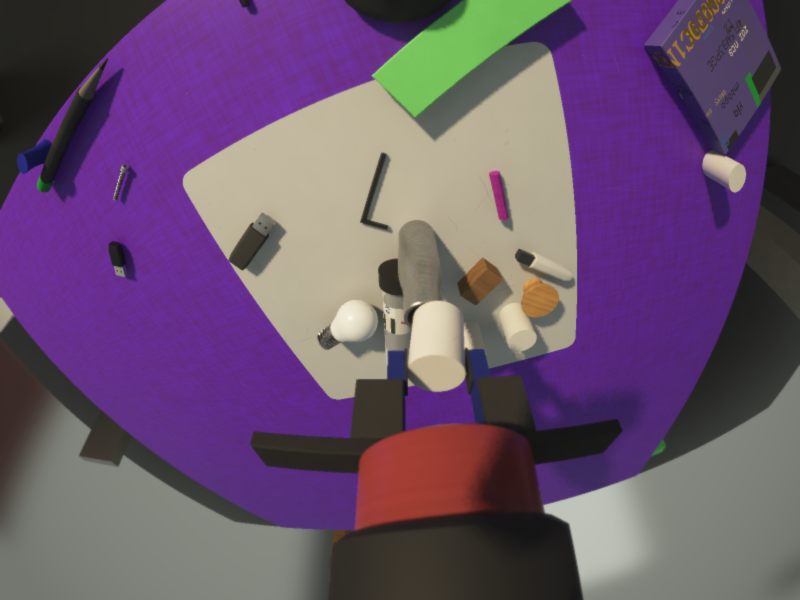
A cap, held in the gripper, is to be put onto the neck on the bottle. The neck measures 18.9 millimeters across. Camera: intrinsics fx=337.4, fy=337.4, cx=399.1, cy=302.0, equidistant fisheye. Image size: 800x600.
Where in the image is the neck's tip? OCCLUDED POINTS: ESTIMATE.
(423, 317)
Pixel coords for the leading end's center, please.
(438, 320)
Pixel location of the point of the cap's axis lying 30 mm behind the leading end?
(436, 370)
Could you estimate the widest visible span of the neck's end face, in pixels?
39 px
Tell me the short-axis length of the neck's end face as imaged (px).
29 px
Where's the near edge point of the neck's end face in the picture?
(421, 302)
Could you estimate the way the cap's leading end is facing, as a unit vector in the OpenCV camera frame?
[0.11, -0.63, 0.77]
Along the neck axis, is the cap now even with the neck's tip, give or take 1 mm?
no
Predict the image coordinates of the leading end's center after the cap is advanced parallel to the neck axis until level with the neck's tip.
(437, 312)
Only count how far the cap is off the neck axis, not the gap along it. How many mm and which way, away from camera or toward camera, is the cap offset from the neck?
2.1 mm toward the camera.
